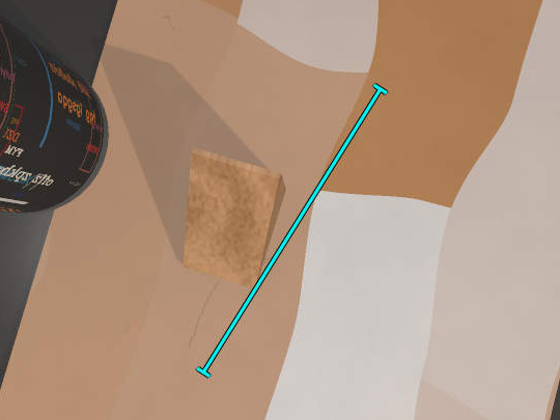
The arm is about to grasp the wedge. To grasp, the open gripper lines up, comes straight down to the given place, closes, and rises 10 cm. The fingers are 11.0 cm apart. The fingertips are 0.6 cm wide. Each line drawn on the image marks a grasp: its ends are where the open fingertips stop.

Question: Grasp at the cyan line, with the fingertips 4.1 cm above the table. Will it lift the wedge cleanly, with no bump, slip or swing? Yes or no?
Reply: No
